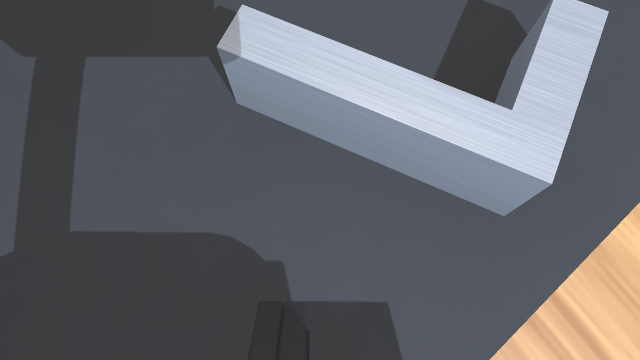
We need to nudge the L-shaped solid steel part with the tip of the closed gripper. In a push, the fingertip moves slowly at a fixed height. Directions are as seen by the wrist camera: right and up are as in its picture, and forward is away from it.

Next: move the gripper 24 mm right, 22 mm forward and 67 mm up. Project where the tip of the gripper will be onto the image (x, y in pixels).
(363, 93)

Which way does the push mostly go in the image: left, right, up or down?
up

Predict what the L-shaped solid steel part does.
It slides, and turns clockwise by about 20° (seen from above).

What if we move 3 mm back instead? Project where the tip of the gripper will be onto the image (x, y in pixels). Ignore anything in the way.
(283, 326)

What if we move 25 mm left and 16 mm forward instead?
(207, 308)

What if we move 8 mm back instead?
(282, 332)
